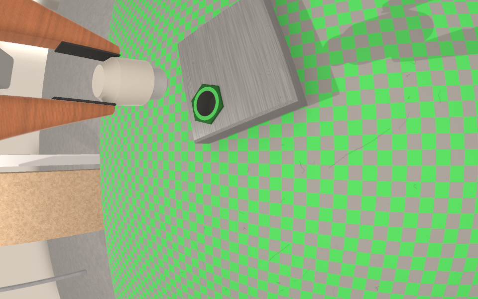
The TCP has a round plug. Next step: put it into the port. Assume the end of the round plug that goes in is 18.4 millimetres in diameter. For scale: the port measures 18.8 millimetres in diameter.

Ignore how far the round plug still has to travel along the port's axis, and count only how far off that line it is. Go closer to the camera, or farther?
Farther.
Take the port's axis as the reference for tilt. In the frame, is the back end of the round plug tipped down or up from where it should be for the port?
down
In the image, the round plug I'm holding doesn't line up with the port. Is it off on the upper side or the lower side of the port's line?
upper
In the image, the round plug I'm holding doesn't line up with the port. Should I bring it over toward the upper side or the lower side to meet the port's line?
lower
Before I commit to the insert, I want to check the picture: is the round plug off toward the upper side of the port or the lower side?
It's off toward the upper side in the picture.
